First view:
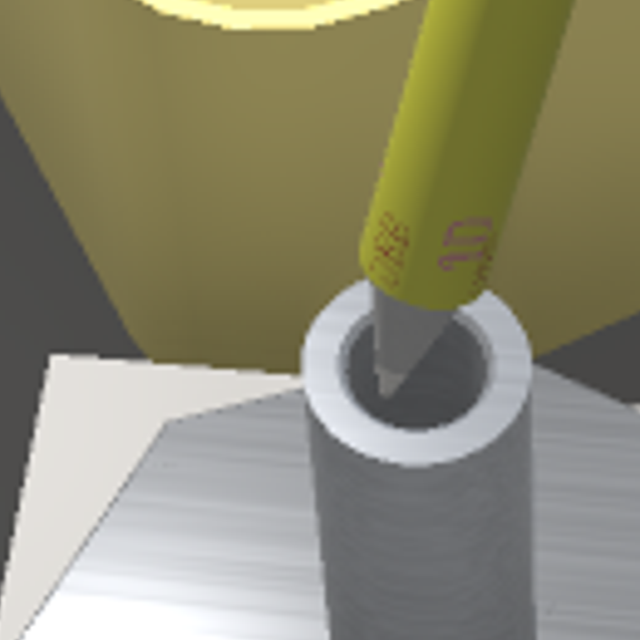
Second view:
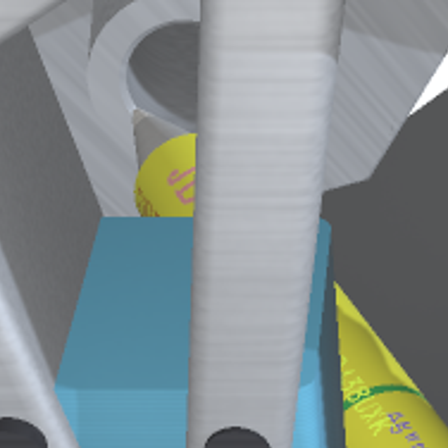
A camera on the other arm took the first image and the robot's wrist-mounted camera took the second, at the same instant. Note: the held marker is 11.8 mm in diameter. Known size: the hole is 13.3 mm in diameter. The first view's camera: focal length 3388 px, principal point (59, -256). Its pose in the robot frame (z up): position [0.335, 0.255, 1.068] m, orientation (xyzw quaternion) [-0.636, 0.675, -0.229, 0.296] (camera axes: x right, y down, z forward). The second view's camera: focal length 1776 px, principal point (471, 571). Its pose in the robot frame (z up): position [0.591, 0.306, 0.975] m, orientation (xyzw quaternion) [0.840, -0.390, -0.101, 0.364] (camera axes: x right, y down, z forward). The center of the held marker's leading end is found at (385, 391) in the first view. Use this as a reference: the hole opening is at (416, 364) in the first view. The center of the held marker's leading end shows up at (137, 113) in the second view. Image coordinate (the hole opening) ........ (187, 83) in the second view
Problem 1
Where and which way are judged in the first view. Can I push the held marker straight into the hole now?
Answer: Not yet. Swing the held marker's rear end 15 degrees left and 14 degrees towards the camera, pivoting on its leading end. Move the held marker 0.0030 m right and 0.0050 m away from the camera. Then slide it straight in.
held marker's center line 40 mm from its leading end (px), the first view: (485, 55)
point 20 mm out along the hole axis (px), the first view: (408, 241)
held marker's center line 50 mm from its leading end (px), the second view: (322, 370)
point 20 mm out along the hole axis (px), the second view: (187, 180)
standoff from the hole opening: 0.0034 m
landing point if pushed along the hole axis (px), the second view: (137, 98)
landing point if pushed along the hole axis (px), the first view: (387, 411)
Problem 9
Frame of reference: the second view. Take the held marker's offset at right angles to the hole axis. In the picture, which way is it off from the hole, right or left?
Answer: left
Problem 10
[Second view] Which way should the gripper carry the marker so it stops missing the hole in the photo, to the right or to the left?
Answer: It should carry it to the right.
